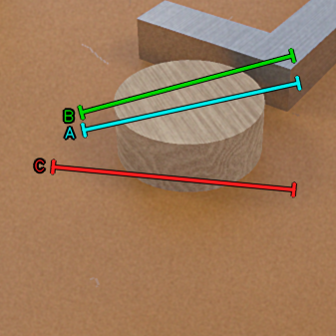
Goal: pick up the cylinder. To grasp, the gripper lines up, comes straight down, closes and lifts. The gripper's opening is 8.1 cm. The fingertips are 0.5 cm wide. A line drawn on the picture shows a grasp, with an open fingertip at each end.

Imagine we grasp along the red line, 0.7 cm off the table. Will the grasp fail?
Yes
